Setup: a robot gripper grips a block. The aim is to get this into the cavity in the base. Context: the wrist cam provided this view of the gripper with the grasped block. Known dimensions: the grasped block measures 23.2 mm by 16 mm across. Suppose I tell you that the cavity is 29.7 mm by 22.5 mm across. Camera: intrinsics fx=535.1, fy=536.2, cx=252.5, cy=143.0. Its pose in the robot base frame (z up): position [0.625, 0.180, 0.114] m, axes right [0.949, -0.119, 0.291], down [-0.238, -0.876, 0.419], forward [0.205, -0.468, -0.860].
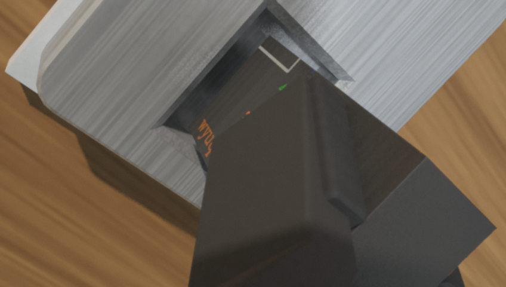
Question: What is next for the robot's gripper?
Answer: It's lined up and straight, so slide it straight in.
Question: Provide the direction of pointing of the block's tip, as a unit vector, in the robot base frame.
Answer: [0.00, 0.00, -1.00]
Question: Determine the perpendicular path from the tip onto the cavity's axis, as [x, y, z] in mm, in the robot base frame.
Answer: [0.0, 0.0, 0.0]
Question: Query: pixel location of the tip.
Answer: (256, 105)
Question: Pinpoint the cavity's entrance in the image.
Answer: (256, 105)
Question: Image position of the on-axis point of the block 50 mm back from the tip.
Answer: (384, 260)
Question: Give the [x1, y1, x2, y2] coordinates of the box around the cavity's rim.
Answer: [163, 9, 343, 188]
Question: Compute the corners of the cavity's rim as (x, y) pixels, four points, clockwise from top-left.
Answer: (269, 9), (343, 83), (245, 188), (163, 128)
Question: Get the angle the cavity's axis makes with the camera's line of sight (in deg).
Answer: 28 degrees
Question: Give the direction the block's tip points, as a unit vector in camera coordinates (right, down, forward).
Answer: [-0.29, -0.42, 0.86]
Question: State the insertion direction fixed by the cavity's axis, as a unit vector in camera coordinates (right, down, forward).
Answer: [-0.29, -0.42, 0.86]
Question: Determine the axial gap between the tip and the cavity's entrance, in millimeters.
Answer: 0.1 mm
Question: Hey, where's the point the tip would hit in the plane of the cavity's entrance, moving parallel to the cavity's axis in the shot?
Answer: (256, 105)
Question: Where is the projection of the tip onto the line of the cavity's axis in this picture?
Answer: (256, 105)
